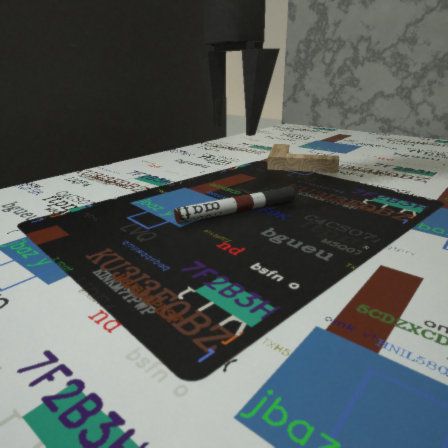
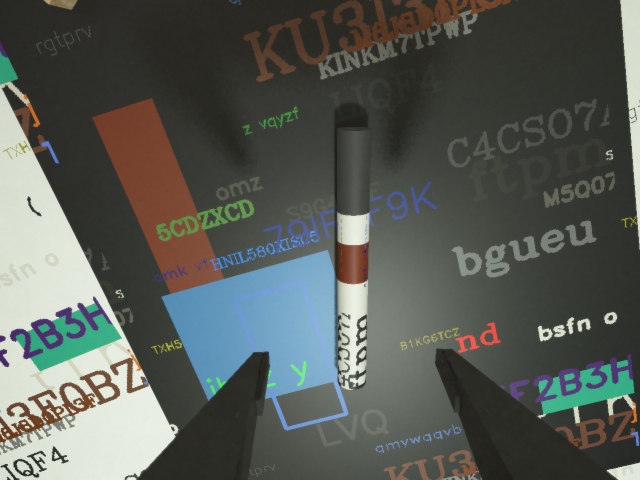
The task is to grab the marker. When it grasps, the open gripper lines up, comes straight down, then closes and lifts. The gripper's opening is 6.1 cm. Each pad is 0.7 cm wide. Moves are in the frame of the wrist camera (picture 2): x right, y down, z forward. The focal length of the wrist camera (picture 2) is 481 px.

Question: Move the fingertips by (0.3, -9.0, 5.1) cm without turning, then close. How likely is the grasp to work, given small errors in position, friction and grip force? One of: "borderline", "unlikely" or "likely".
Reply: likely

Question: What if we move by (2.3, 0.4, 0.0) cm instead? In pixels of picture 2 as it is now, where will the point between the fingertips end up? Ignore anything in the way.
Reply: (416, 368)

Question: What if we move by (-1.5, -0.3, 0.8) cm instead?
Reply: (312, 343)
